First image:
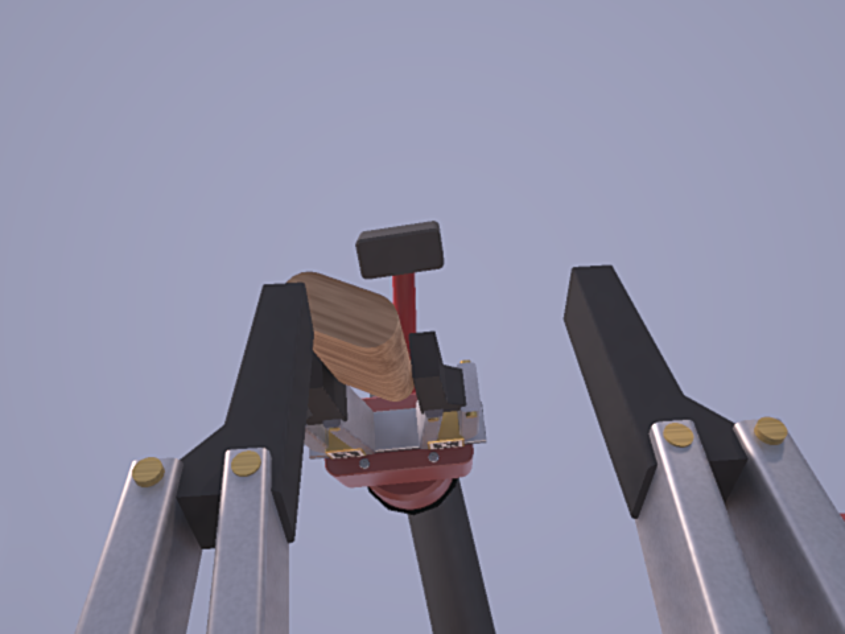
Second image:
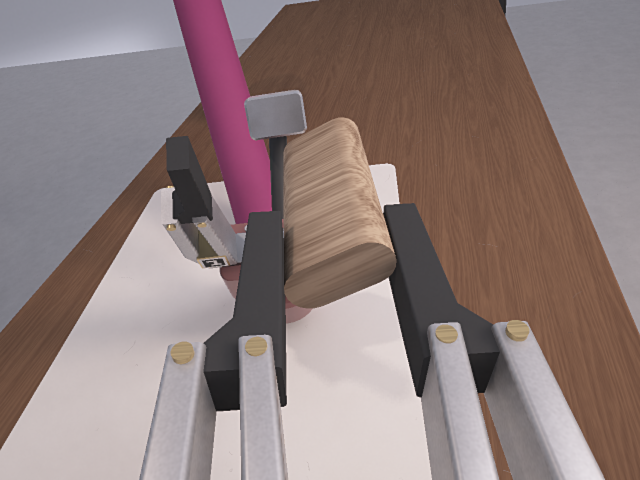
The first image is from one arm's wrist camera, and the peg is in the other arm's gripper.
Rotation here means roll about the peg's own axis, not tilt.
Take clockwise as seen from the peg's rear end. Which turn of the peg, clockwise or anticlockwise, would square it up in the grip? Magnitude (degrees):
25.9° clockwise
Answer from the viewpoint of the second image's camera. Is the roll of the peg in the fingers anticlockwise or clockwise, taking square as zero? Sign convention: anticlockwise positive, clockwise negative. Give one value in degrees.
25.9
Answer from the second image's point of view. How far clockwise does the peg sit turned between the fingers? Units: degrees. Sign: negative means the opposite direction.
-25.9
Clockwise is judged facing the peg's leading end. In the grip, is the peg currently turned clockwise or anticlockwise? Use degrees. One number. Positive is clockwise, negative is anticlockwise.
25.9
